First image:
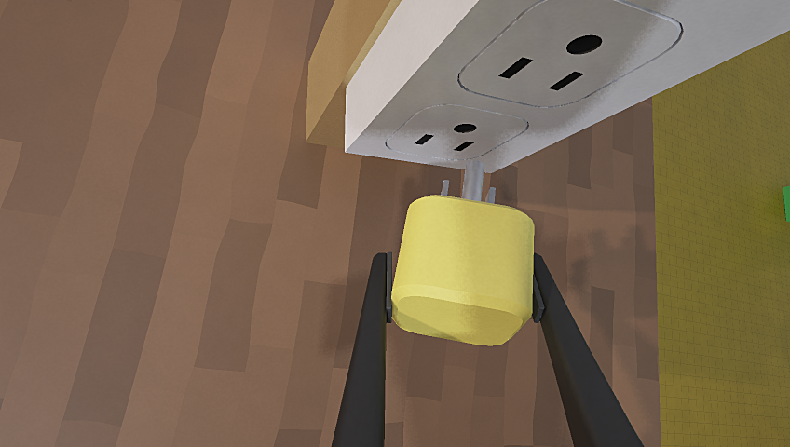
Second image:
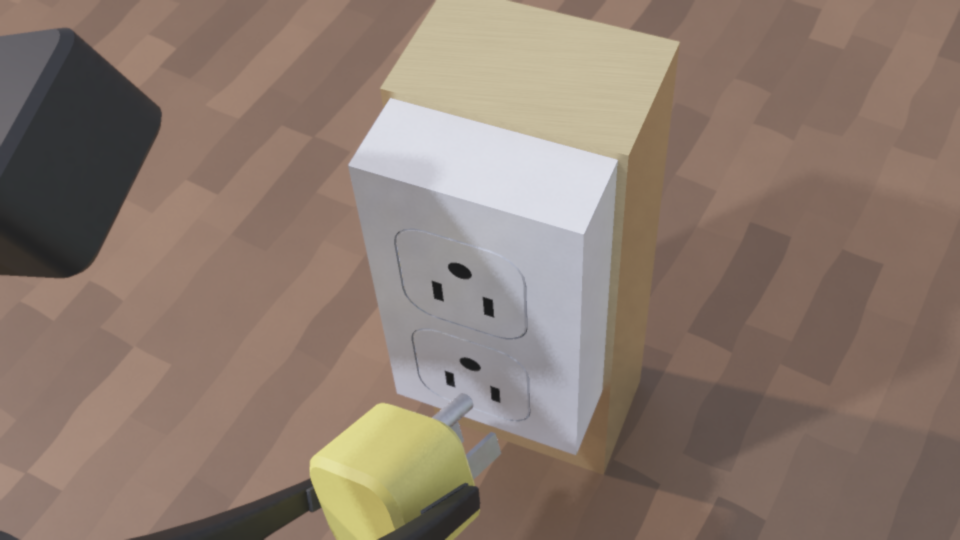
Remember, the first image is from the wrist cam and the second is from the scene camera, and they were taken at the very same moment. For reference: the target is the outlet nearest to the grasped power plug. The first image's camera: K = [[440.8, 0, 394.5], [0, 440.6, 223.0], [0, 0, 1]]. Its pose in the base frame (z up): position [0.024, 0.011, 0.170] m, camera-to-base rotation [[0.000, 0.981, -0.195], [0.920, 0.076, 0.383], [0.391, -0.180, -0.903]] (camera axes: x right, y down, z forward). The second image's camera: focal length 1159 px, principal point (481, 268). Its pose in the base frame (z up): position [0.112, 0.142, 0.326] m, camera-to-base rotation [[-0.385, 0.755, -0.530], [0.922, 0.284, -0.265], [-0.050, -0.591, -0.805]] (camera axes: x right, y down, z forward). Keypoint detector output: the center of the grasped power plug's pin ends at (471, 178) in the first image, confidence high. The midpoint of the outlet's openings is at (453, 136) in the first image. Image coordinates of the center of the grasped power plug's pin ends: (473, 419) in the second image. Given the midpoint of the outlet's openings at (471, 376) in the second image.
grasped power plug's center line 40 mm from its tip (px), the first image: (454, 320)
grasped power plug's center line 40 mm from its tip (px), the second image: (360, 519)
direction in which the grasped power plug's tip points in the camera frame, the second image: [0.63, -0.49, 0.60]
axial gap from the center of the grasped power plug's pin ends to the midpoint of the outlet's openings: 11.2 mm
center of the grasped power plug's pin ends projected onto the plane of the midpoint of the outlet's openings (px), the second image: (490, 382)
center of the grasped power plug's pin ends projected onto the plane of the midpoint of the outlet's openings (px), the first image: (469, 139)
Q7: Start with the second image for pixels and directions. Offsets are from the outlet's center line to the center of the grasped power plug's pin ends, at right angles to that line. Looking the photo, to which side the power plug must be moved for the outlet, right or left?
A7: Left
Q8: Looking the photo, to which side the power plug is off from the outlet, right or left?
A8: Right
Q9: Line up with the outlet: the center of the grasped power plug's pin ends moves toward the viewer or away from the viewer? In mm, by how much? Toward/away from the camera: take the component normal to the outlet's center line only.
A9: away, 1.4 mm
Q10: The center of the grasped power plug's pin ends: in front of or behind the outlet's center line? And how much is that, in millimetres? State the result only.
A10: in front, 1.4 mm
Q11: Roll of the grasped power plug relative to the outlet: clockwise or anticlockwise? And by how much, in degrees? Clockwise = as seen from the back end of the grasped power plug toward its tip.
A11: anticlockwise, 23.0 deg
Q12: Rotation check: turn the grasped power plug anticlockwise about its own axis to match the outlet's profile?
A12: no
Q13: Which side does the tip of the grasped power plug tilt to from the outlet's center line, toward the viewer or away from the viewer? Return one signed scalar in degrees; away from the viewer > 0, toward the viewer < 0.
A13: 8.6
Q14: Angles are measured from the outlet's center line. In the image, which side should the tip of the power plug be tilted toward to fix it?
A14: Left
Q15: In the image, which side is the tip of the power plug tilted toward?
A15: Right
